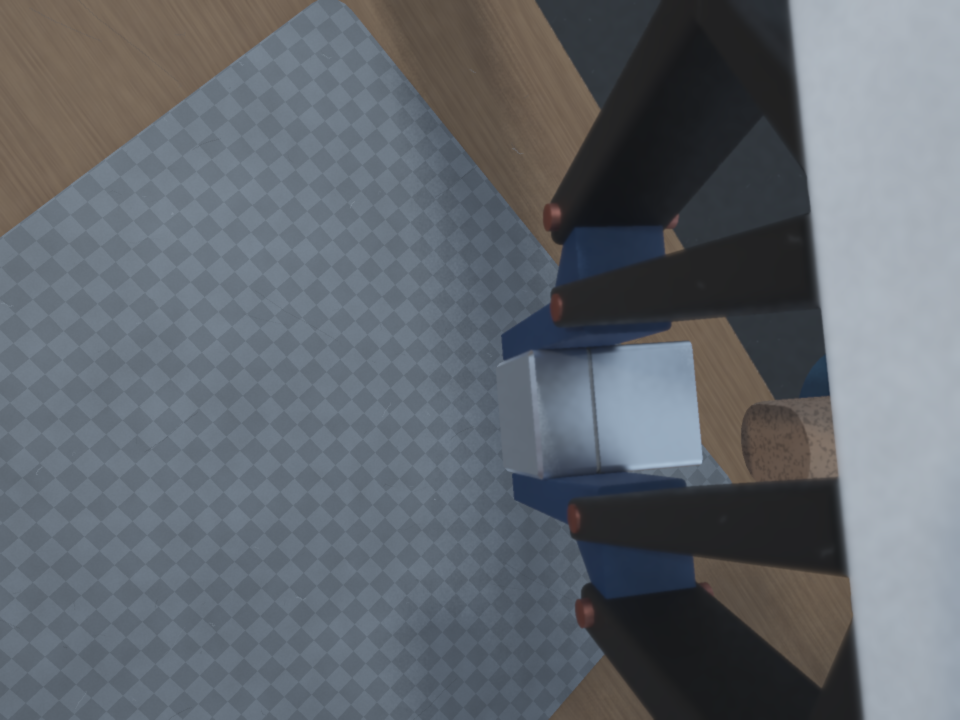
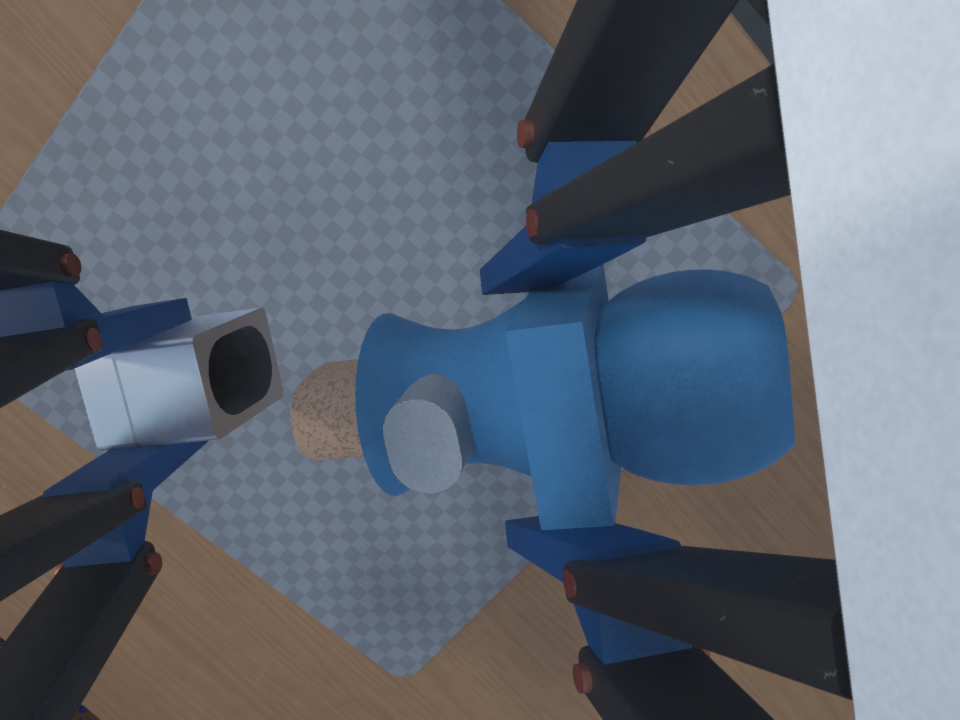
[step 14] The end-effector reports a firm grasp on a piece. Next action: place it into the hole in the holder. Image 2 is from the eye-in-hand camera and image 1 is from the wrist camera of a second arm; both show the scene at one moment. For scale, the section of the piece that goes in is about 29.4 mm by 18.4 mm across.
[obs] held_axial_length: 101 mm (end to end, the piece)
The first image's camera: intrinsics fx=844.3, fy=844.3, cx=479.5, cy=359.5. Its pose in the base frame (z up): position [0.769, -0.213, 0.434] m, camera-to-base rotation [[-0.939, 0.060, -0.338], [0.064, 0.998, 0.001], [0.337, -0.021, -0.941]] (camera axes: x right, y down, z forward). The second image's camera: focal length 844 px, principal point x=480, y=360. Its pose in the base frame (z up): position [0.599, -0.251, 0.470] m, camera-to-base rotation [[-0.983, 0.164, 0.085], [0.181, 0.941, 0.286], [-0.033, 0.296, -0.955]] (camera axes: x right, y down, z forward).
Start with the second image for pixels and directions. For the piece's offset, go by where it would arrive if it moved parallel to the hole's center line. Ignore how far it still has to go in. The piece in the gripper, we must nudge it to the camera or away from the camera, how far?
Away from the camera, 4 mm.
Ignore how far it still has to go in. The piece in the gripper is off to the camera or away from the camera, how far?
To the camera, 4 mm.
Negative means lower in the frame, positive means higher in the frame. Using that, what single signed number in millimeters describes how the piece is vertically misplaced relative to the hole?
-12 mm
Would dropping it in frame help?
No
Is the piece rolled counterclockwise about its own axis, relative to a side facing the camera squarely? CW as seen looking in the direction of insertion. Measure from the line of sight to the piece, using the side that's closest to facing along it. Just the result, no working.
Yes
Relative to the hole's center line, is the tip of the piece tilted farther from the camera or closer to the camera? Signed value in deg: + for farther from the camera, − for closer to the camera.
0
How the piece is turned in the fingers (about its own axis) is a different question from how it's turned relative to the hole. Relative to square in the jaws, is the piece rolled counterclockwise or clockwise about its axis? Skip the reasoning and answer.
Counterclockwise
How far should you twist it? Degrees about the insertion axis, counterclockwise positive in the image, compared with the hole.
-4
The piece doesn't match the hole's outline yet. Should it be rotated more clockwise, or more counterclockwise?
It should be rotated more clockwise.
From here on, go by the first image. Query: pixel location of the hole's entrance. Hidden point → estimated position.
x=662, y=404
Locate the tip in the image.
x=772, y=446
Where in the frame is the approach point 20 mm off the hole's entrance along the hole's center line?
x=750, y=398
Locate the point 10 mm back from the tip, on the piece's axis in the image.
x=817, y=443
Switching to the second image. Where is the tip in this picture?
x=317, y=410
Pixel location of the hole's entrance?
x=242, y=369
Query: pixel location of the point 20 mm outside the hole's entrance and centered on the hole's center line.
x=318, y=360
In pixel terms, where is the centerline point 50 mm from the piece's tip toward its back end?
x=530, y=388
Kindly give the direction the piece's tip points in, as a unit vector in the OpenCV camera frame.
[-0.96, 0.11, 0.25]
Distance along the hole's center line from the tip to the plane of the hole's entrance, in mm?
20 mm
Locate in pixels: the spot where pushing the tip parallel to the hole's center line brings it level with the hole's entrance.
x=238, y=419
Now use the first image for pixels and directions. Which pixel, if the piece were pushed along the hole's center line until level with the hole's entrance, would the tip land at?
x=679, y=455
